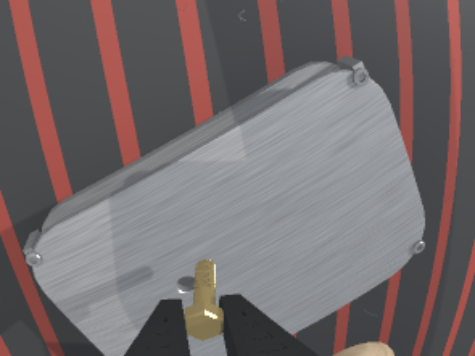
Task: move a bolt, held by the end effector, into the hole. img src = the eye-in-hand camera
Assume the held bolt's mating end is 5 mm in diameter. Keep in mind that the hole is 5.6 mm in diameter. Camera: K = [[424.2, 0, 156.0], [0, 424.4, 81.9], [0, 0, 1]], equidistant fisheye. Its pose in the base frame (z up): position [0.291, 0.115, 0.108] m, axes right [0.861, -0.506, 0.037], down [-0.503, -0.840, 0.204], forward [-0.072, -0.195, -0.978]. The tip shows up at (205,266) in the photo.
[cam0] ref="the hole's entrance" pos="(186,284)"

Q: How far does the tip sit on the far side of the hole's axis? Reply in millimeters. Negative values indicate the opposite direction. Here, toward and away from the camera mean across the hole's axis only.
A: -13
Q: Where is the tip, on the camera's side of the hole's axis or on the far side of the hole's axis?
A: camera's side
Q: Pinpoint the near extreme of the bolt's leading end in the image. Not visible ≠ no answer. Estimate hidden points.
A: (204,258)
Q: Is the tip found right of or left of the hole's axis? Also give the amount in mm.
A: right, 6 mm
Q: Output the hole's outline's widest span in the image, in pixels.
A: 21 px
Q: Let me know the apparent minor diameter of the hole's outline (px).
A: 15 px
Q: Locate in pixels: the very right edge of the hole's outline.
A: (197,282)
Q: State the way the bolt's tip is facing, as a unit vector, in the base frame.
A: [0.14, -0.08, -0.99]
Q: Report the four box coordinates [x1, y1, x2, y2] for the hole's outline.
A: [176, 277, 197, 292]
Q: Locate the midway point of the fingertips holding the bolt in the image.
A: (200,305)
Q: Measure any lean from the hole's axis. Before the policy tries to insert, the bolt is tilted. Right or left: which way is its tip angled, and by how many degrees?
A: Right, 8.9 degrees
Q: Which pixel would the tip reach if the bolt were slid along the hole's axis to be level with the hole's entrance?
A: (200,244)
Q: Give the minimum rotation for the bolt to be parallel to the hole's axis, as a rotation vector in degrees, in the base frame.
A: [5, 8, 0]
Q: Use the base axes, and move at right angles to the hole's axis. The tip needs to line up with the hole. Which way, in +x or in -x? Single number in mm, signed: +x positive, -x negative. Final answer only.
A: -9
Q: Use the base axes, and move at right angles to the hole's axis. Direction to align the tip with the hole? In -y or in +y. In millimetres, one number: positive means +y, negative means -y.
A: -10
